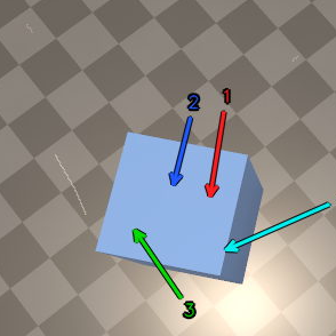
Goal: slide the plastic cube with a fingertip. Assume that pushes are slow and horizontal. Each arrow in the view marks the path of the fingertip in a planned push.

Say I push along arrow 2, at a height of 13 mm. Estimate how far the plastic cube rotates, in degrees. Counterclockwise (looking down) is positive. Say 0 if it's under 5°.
21
